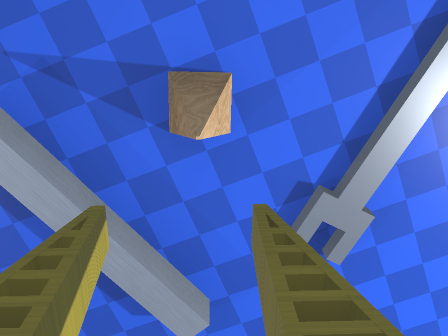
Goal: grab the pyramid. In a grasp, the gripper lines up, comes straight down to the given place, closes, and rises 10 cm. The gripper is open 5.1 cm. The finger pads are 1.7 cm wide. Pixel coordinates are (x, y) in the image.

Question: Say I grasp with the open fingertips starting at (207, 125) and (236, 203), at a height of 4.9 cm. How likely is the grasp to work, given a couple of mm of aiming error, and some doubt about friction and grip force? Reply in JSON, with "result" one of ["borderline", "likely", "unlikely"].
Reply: {"result": "unlikely"}
